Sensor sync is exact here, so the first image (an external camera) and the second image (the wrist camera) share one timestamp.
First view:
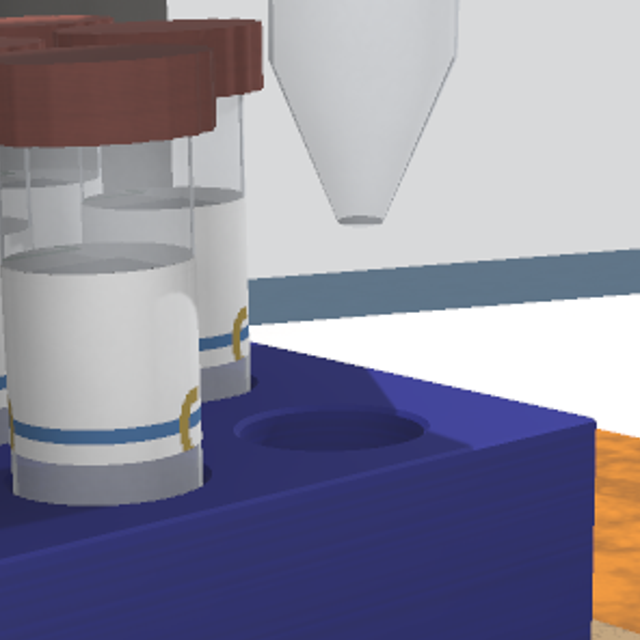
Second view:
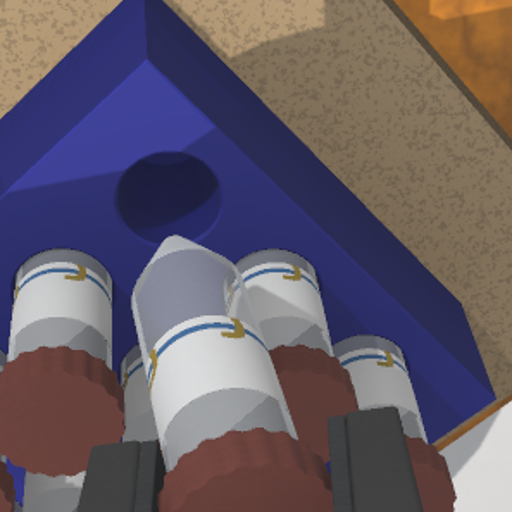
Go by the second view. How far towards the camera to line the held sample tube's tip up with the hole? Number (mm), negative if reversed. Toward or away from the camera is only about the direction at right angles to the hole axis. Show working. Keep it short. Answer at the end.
The second view: tip at [174, 247], hole at [169, 201]
The first view: tip at [360, 221], hole at [331, 426]
Let g be the gap along the axis, d the offset away from the second view's camera, and s the offset to the right in the second view
s ≈ 0.3 mm
In the second view it looks 7.5 mm out along the axis: 0.49 g + 0.87 d = 7.5
In the first view it looks 20.1 mm out along the axis: 0.97 g - 0.24 s = 20.1
Solving: g = 20.8 mm, d = -3.1 mm
Answer: -3.1
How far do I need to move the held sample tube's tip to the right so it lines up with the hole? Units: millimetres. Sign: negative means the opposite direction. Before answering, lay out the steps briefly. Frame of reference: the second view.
Tip at [174, 247], hole at [169, 201]
Gap along the axis ≈ 20.8 mm
Pushed straight in, it lands at [170, 185]
Its miss has a component of 1.9 px to the right
Scale that way ≈ 5.67 px/mm
Offset = 1.9 / 5.67 = 0.3 mm
Answer: -0.3
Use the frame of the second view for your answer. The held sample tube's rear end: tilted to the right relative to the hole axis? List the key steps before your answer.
Tip at [174, 247]
50 mm back along its center line: [226, 434]
If it were straight, that would be at [188, 443]
The difference has a component of 38.4 px to the right
At about 7.46 px/mm, that's 38.4 / 7.46 = 5.1 mm
Its rear end leans asin(5.1 / 50) = 6° that way, so its tip points to the left
Answer: yes
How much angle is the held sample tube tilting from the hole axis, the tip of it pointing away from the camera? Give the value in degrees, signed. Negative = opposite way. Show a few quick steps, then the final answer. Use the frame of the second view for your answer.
If it were straight, the held sample tube would be seen about 31° from end-on
It's seen about 31° from end-on
Its rear end leans 31 - 31 = 0°
Answer: 0
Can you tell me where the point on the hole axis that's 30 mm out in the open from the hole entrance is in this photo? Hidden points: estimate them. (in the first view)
[327, 126]
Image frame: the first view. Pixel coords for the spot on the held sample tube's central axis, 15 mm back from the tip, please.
[362, 67]
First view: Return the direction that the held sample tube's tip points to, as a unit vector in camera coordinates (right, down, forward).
[0.04, 0.92, 0.38]
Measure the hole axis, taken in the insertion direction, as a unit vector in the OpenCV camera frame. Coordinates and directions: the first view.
[0.05, 0.96, 0.28]
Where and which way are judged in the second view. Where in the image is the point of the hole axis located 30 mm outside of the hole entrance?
[175, 294]
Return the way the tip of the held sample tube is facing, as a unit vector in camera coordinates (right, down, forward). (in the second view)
[-0.18, -0.62, 0.76]
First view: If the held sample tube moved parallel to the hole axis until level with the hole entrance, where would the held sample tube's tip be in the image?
[362, 427]
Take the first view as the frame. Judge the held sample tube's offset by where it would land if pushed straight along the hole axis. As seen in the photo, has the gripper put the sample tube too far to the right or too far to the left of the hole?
It has put it too far to the right.
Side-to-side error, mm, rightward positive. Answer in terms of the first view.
3.1 mm
